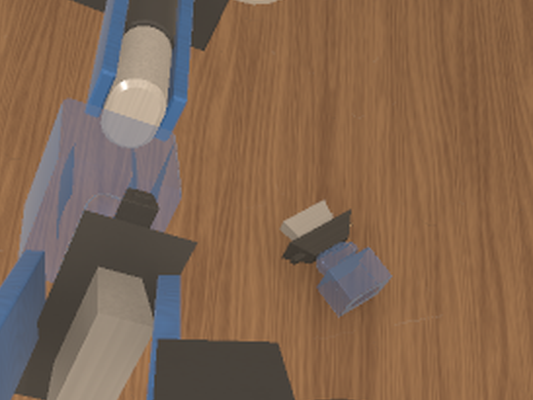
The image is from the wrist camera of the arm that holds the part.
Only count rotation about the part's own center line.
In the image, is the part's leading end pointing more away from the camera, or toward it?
Away

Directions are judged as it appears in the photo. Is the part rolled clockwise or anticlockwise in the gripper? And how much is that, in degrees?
Clockwise, 21 degrees
